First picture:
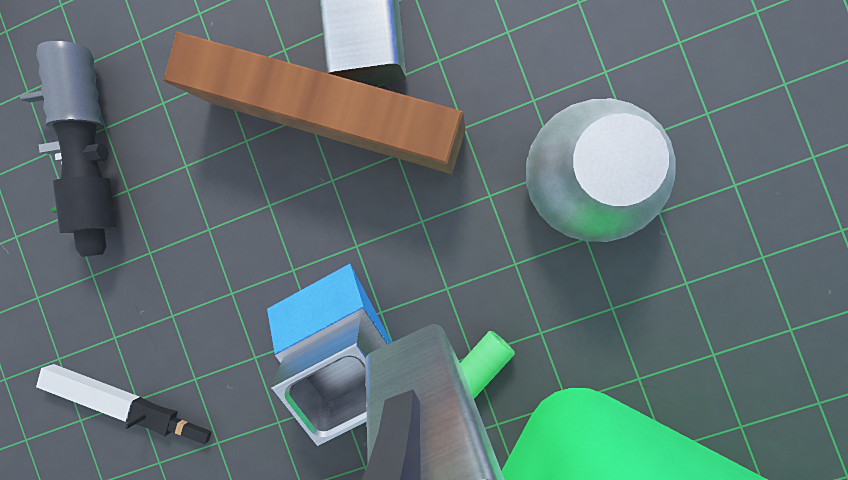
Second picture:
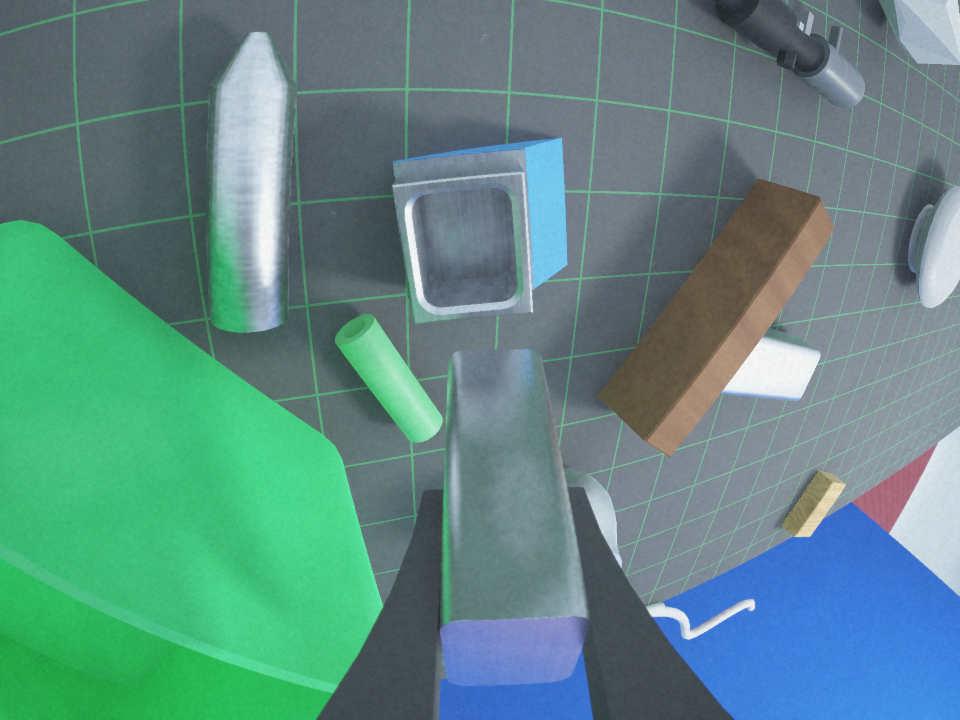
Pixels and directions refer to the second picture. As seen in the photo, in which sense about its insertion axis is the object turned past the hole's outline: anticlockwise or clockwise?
clockwise
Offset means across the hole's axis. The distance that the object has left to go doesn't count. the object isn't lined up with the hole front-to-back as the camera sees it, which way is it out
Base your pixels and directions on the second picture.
back, away from the camera
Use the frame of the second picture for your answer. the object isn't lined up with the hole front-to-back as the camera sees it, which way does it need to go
forward, toward the camera
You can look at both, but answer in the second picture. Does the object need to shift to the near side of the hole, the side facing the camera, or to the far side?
near
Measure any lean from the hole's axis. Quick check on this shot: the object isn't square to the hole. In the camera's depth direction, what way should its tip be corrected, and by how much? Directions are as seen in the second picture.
Away from the camera, 4.8°
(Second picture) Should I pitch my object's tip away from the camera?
Yes.
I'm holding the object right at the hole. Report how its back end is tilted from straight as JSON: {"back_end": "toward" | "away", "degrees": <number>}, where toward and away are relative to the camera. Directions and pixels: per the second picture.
{"back_end": "away", "degrees": 4.8}
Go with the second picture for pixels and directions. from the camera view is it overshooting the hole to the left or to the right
to the right
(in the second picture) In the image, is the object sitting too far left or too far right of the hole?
Right
